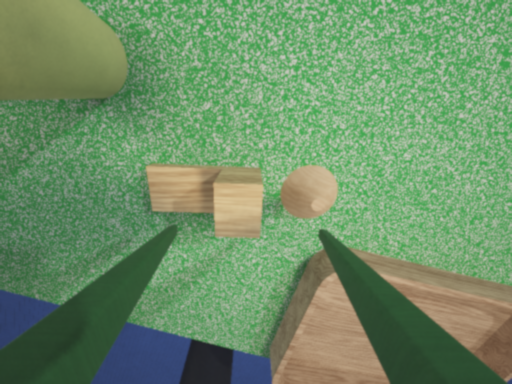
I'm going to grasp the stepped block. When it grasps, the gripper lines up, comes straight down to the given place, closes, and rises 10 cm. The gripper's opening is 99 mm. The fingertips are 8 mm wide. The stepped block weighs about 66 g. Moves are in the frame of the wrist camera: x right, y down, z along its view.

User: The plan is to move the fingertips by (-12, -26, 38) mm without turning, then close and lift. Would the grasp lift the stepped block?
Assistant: Yes
